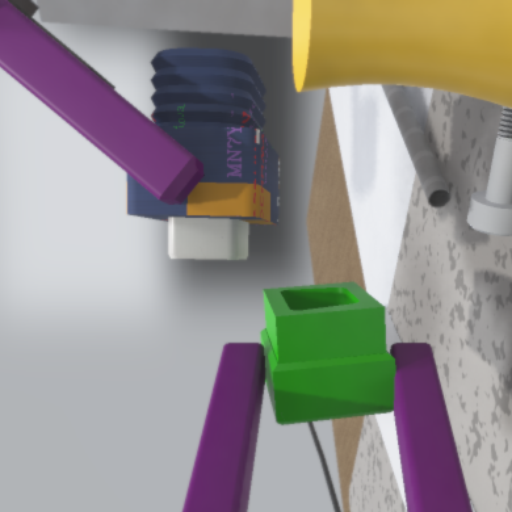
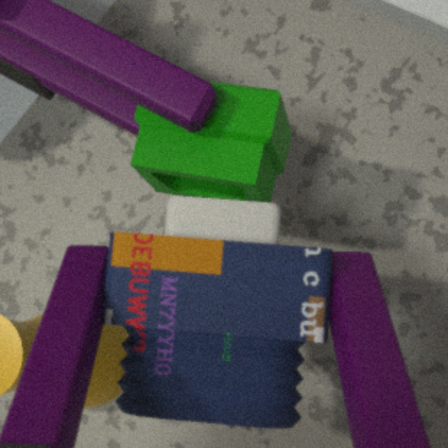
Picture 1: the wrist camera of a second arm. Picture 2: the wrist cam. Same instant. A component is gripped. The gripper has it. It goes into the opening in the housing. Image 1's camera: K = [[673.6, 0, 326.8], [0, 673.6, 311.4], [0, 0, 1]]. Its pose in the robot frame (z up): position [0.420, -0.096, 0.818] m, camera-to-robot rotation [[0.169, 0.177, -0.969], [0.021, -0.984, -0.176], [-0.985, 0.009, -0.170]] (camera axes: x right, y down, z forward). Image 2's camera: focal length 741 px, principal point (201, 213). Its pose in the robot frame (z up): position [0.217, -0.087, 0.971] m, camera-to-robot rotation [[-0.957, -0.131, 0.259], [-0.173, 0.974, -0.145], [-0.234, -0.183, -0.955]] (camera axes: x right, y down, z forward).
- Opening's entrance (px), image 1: (318, 297)
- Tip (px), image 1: (211, 258)
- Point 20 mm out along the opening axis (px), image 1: (314, 210)
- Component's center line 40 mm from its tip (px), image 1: (212, 89)
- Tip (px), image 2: (224, 205)
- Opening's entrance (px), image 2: (201, 188)
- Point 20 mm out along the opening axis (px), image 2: (183, 264)
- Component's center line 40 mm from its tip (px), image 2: (209, 394)
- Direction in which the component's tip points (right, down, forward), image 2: [0.08, -0.98, 0.15]
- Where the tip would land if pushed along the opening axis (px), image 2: (233, 165)
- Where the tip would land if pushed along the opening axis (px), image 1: (214, 295)
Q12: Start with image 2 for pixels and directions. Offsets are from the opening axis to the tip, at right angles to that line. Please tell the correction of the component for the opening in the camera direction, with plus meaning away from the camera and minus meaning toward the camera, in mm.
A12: +26.4 mm
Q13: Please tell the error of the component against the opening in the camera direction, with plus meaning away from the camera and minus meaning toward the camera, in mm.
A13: -26.4 mm
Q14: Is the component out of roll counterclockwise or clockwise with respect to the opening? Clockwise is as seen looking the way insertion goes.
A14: Clockwise
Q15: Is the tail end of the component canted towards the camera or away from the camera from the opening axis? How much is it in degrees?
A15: Away, 3.4°
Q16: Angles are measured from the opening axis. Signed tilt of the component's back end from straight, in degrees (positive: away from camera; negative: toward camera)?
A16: +3.4°
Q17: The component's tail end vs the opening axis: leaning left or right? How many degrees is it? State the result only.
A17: Right, 8.4°
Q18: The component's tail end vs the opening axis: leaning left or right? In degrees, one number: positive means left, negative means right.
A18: -8.4
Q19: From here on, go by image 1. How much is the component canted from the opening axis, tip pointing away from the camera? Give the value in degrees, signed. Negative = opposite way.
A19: -7.6
